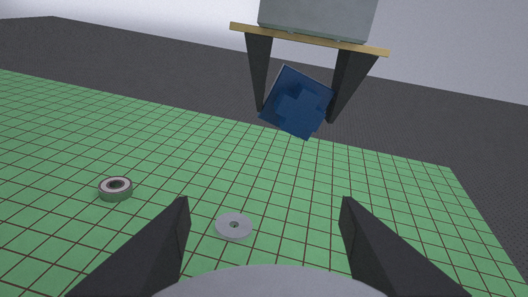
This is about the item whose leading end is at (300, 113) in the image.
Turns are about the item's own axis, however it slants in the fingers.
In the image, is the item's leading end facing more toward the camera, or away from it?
Toward
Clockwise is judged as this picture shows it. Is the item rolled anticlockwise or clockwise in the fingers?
Clockwise
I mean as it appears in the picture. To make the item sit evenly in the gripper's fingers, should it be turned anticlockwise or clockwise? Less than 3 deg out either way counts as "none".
Anticlockwise
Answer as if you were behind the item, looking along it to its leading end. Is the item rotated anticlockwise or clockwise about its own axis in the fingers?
Anticlockwise
